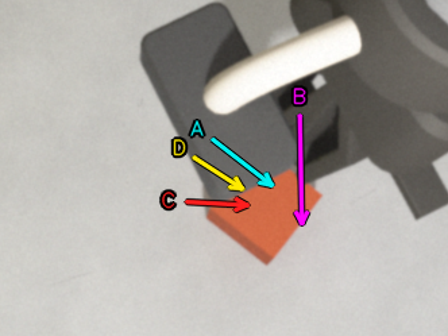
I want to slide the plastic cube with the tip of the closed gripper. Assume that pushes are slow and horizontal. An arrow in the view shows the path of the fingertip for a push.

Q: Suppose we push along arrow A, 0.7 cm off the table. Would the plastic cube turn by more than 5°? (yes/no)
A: yes

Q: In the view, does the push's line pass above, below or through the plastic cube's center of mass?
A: Above it

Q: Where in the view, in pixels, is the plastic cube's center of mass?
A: [262, 207]

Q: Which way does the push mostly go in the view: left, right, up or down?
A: right

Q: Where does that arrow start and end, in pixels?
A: From [213, 139] to [271, 185]
